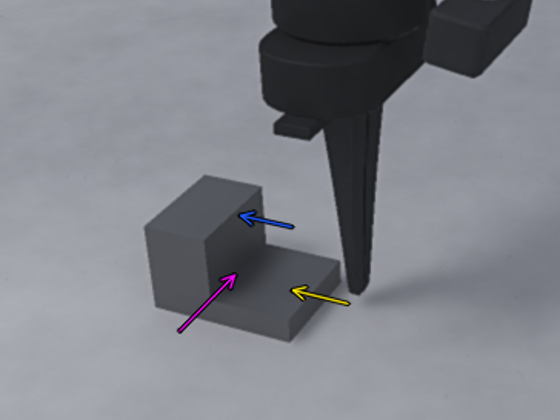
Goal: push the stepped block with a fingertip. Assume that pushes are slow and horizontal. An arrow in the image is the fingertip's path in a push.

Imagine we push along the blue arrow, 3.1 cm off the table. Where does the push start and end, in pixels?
From (292, 227) to (240, 215)

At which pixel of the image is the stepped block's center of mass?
(226, 258)

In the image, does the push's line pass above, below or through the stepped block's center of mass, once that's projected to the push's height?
Above it

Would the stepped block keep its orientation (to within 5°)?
No.
